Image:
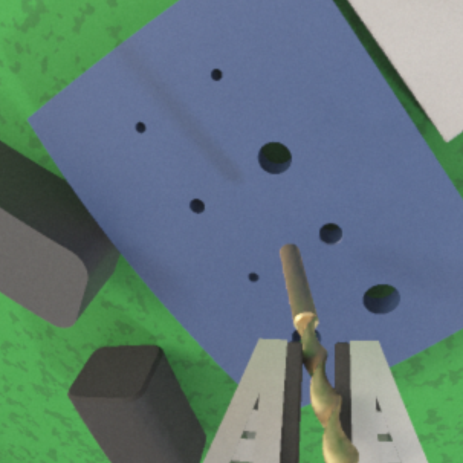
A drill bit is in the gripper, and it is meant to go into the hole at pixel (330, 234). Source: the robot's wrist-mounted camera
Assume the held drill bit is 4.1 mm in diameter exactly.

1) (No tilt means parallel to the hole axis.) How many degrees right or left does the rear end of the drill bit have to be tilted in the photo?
10° left.
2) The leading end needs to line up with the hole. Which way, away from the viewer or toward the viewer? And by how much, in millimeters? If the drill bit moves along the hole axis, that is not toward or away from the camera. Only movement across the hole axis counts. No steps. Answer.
away, 0.6 mm
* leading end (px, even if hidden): (289, 251)
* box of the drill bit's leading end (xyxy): [281, 244, 297, 257]
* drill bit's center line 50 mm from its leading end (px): (333, 428)
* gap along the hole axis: 11.0 mm
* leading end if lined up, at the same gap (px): (330, 257)
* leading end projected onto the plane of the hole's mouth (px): (293, 228)
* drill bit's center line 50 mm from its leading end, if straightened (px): (260, 430)
